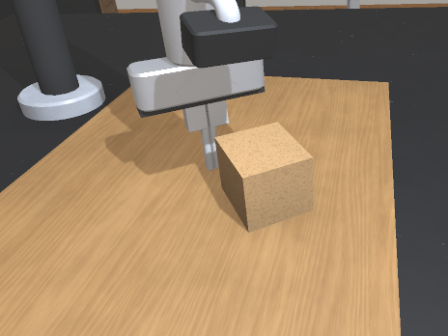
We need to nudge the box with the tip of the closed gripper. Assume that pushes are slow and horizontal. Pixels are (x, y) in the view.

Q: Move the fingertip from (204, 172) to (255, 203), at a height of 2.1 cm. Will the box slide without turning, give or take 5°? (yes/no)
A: no
